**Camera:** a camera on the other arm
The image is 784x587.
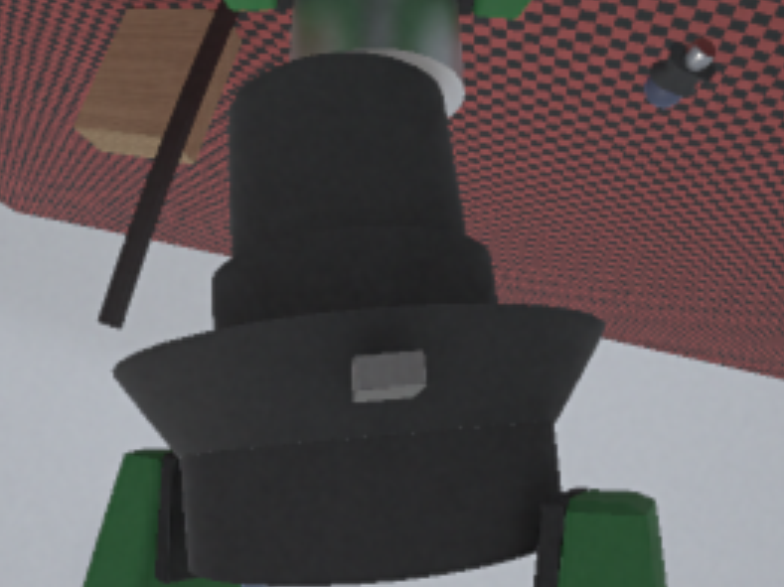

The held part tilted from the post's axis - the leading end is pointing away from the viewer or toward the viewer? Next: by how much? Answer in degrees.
3° away
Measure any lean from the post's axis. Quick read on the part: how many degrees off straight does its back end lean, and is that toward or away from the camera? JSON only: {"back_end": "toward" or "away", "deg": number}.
{"back_end": "toward", "deg": 3}
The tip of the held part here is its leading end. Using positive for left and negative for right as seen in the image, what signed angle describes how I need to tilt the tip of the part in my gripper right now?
-6°
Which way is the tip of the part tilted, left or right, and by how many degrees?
Left, 6 degrees
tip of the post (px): (375, 96)
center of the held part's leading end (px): (336, 114)
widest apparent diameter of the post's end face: 177 px
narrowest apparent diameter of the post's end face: 86 px
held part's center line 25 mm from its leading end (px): (353, 290)
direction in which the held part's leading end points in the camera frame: [-0.09, -0.96, 0.25]
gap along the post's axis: 1.8 mm
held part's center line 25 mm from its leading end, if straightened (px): (332, 293)
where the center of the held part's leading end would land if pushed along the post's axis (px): (336, 102)
